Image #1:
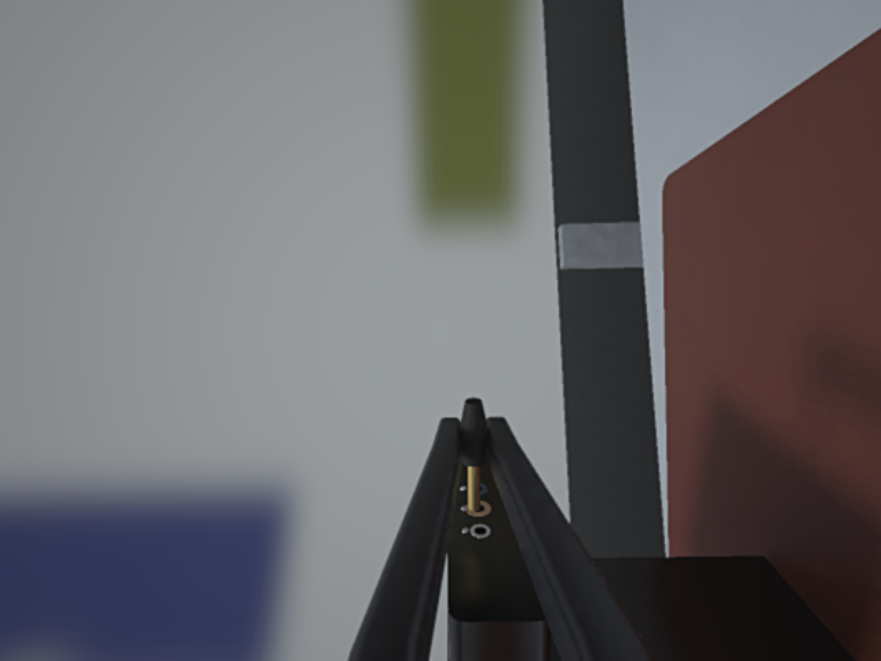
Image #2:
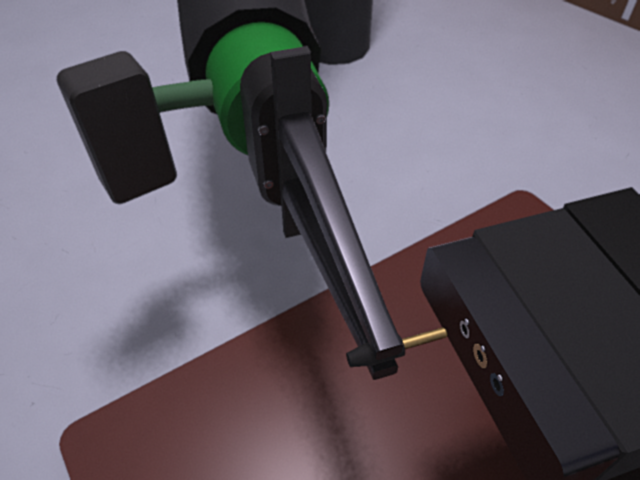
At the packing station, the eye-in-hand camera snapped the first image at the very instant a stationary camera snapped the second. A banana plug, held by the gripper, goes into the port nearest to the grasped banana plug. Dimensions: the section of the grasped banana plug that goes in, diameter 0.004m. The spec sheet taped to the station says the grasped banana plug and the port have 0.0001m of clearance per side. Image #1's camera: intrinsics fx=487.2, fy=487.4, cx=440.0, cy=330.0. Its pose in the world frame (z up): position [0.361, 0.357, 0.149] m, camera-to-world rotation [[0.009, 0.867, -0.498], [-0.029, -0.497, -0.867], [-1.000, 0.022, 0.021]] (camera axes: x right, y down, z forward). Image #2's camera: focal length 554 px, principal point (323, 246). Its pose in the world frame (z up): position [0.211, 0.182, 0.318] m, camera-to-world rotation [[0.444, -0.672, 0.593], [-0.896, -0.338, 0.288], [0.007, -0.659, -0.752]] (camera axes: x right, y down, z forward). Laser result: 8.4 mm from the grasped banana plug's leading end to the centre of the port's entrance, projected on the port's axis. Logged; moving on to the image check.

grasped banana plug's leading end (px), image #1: (474, 509)
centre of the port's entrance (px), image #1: (480, 530)
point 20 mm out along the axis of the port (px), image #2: (416, 343)
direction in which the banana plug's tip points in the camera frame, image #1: [0.03, 0.96, 0.27]
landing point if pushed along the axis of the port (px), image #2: (465, 326)
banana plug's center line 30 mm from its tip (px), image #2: (370, 353)
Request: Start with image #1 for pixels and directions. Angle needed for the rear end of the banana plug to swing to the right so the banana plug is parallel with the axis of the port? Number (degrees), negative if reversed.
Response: 0
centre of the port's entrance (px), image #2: (464, 329)
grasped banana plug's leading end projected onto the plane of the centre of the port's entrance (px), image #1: (474, 531)
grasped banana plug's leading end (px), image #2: (445, 332)
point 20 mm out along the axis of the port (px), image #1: (480, 477)
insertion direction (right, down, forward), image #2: [0.95, -0.23, 0.21]
